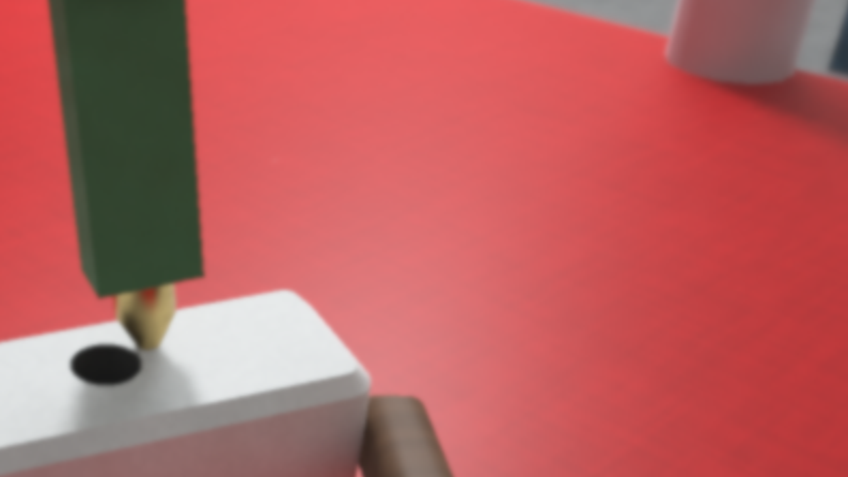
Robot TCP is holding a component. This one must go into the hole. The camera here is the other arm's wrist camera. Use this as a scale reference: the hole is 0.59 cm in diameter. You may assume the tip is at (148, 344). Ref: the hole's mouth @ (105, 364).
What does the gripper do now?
Tilt the component's tail end 6 deg right and 6 deg toward the camera, pivoting on its tip. Shift the component 3.7 mm left and 2.6 mm toward the camera. Then guide it straight in.
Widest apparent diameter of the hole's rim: 68 px
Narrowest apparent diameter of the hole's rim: 40 px
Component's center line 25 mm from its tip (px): (121, 62)
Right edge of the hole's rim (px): (139, 364)
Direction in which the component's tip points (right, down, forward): [0.08, 0.87, 0.49]
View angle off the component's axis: 61 deg
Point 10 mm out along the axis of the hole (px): (105, 264)

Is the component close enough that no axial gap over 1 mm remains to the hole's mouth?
Yes
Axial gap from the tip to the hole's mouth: 0.3 mm
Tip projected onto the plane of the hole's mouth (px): (148, 347)
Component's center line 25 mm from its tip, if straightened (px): (153, 72)
